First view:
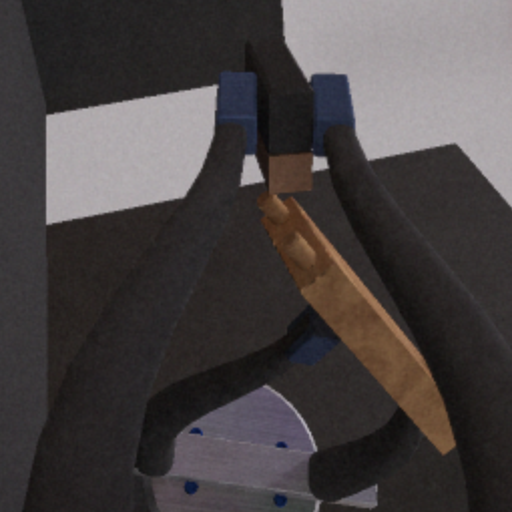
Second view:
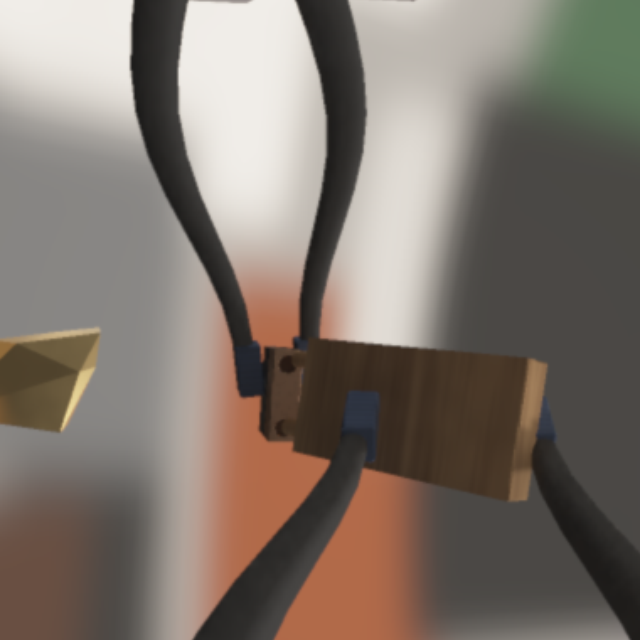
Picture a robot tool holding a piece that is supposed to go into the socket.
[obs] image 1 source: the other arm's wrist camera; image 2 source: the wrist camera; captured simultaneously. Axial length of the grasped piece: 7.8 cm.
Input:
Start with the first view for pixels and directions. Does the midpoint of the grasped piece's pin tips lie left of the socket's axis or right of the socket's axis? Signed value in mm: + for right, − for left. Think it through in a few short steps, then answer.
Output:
Leading end at (275, 217), socket at (276, 159)
Gap along the axis ≈ 13.5 mm
Pushed straight in, it lands at (276, 165)
Its miss has a component of 0.6 px left
Scale that way ≈ 4.46 px/mm
Offset = 0.6 / 4.46 = 0.1 mm
So: -0.1

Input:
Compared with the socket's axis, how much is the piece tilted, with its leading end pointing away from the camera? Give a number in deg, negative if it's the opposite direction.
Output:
-8

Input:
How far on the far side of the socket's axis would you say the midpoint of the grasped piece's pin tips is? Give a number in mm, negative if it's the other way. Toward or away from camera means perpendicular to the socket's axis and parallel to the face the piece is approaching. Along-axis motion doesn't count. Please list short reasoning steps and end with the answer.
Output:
Leading end at (275, 217), socket at (276, 159)
Gap along the axis ≈ 13.5 mm
Pushed straight in, it lands at (276, 165)
Its miss has a component of 6.0 px toward the camera
Scale that way ≈ 2.21 px/mm
Offset = 6.0 / 2.21 = 2.7 mm
So: -2.7

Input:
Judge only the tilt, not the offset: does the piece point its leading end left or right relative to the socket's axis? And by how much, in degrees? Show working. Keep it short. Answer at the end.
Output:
Leading end at (275, 217)
50 mm back along its center line: (381, 342)
If it were straight, that would be at (274, 381)
The difference has a component of 106.5 px right
At about 3.9 px/mm, that's 106.5 / 3.9 = 27.3 mm
Its rear end leans asin(27.3 / 50) = 33° that way, so its leading end points left
So: 33 degrees left

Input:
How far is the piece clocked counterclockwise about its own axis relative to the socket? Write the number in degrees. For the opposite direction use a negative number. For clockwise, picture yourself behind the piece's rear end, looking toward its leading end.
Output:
-6

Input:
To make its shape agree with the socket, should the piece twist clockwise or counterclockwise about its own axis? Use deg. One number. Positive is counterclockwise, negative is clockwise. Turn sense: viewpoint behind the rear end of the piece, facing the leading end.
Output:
+6

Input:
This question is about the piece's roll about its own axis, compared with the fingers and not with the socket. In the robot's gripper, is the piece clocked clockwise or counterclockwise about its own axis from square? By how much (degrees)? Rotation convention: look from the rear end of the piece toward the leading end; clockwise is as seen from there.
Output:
12 degrees clockwise
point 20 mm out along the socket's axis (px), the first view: (276, 233)
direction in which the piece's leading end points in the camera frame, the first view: [-0.55, -0.71, -0.45]
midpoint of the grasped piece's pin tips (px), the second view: (291, 392)
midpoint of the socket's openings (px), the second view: (285, 396)
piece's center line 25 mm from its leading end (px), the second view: (355, 402)
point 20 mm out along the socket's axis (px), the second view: (297, 404)
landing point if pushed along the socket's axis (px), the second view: (284, 388)

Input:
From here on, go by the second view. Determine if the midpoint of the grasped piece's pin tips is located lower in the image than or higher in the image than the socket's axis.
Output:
higher

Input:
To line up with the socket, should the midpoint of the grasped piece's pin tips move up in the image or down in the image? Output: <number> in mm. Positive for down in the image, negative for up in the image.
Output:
+2.7

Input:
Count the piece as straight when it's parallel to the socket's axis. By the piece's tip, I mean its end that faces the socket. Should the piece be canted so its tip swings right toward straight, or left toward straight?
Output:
Right

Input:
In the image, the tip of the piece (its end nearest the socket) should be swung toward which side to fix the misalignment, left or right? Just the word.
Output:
right
